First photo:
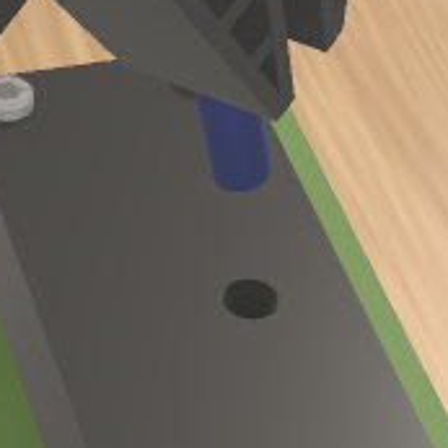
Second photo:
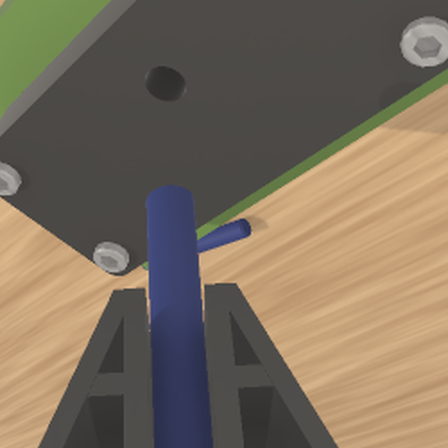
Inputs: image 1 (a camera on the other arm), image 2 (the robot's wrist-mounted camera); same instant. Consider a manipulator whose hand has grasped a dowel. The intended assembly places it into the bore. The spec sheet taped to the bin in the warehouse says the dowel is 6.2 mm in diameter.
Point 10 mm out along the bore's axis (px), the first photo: [259, 234]
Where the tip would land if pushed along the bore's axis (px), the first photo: [221, 330]
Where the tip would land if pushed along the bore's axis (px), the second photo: [206, 89]
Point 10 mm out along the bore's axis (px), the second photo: [149, 125]
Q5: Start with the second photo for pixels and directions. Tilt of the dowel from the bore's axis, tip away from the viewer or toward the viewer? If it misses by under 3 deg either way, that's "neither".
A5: neither
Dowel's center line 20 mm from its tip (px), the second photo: [177, 330]
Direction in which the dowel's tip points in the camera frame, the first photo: [0.21, 0.53, 0.82]
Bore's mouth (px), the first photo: [250, 298]
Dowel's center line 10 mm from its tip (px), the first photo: [230, 112]
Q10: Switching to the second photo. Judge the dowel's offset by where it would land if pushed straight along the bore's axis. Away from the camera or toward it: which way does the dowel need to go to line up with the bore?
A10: away
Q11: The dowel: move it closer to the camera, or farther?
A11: Farther
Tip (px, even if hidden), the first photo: [242, 172]
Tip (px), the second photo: [169, 196]
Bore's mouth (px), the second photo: [165, 84]
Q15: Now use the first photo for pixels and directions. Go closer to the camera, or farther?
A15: Farther.
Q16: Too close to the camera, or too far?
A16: Too close.
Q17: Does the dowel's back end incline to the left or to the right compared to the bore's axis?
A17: Left
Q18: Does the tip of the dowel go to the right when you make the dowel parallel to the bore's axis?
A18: No
